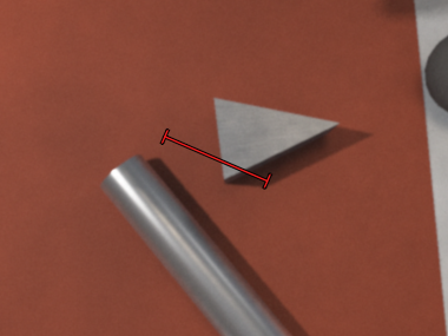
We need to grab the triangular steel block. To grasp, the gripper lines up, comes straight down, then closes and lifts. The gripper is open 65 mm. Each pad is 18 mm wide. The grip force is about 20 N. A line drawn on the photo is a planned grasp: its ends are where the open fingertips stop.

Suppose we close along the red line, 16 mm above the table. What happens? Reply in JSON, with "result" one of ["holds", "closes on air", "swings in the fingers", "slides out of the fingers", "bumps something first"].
{"result": "slides out of the fingers"}
